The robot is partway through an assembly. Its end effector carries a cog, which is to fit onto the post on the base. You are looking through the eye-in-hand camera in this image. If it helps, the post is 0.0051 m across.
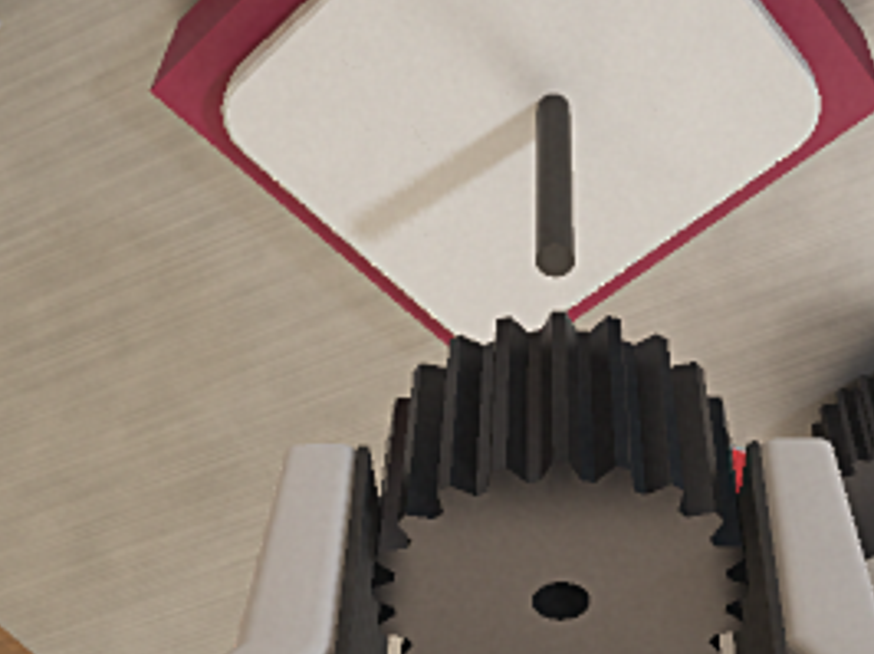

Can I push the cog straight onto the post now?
Yes. It's lined up and straight, so push it straight on.

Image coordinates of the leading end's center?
(559, 449)

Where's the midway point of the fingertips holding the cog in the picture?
(559, 512)

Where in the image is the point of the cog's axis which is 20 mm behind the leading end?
(560, 586)

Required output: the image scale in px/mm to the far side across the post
6.6

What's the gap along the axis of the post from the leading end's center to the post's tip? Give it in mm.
35.8 mm

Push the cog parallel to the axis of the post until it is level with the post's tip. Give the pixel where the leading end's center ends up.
(556, 259)

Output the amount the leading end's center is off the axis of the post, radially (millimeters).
0.3 mm
